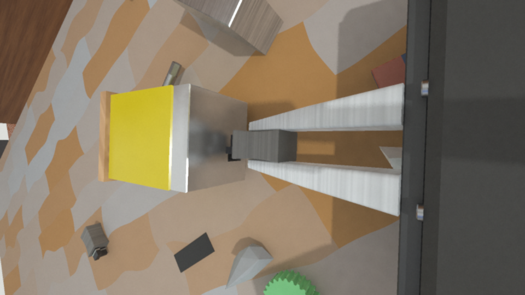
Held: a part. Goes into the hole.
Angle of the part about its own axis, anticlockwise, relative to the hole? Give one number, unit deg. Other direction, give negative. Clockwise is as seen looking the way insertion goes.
0
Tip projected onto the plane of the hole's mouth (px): [228, 144]
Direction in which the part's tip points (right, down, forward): [-0.84, -0.04, 0.55]
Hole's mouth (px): [234, 150]
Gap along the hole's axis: 2.4 mm

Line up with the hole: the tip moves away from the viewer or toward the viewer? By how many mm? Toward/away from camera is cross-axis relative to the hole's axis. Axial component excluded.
Away, 6.0 mm

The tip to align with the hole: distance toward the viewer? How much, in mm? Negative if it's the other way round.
-6.0
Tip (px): [232, 144]
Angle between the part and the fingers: 6°

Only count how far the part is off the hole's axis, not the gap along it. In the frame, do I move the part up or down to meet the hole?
down

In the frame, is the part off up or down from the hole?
up
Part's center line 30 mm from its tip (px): [278, 146]
